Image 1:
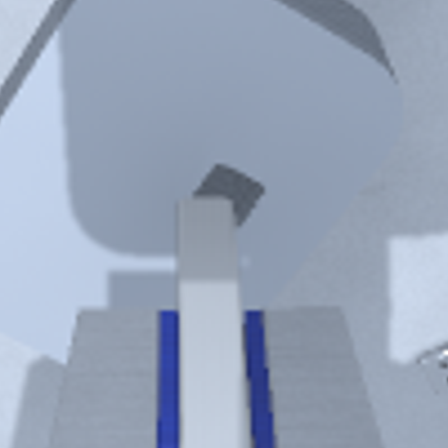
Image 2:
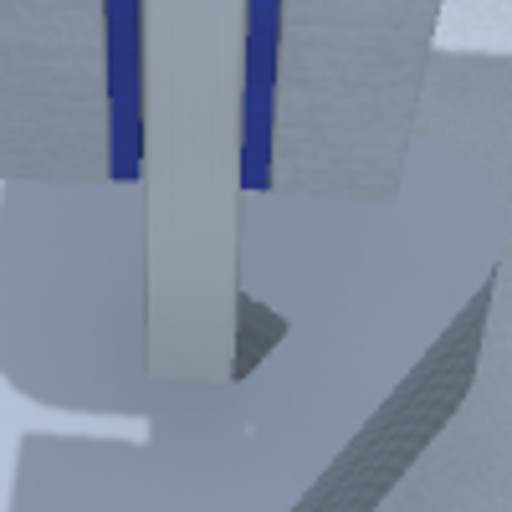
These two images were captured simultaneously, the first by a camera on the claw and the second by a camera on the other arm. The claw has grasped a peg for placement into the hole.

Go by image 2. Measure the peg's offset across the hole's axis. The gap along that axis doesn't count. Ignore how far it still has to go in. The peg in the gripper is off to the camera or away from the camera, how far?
To the camera, 2.6 mm.

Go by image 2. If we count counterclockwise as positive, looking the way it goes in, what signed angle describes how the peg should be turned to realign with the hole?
-32°

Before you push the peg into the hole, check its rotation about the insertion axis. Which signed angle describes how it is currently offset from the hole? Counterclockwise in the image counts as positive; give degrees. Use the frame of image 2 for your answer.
+32°

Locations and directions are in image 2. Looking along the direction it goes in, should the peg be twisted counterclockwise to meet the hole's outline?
No.

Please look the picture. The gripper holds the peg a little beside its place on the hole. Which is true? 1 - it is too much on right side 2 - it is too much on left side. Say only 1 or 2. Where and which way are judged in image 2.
2

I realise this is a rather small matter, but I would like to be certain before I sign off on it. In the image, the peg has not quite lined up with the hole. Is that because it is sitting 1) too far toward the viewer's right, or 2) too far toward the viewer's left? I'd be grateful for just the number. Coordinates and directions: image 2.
2
